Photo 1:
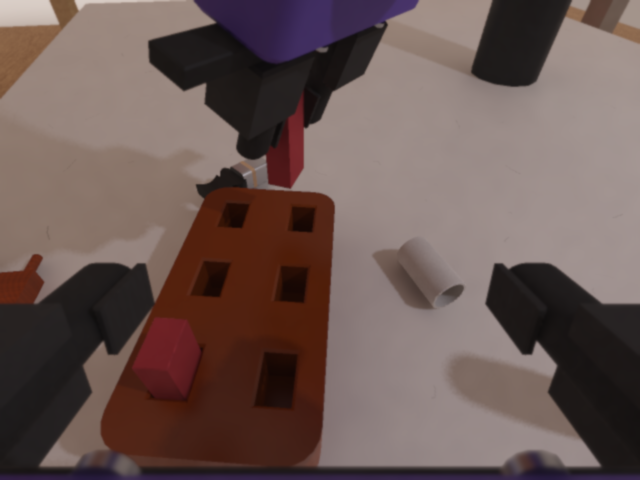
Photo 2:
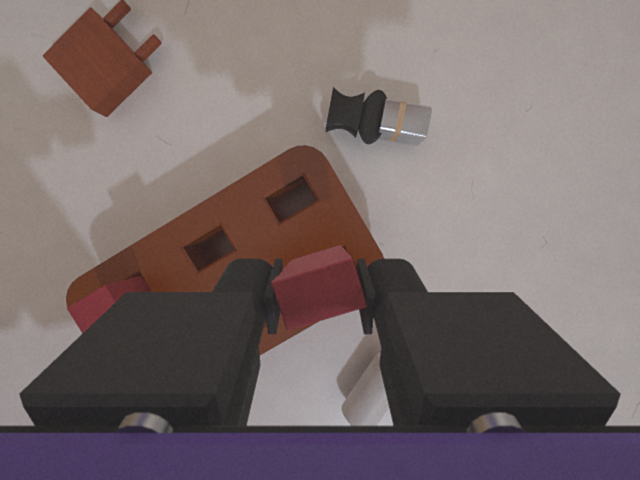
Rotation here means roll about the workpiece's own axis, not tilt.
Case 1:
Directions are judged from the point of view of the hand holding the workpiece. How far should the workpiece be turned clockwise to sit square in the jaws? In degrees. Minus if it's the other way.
+17
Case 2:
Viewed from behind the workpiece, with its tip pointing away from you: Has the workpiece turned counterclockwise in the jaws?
yes
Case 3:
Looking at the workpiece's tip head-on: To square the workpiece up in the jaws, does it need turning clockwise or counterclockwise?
counterclockwise
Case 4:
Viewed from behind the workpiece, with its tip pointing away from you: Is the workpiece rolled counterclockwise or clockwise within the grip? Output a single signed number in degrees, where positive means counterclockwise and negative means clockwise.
+17
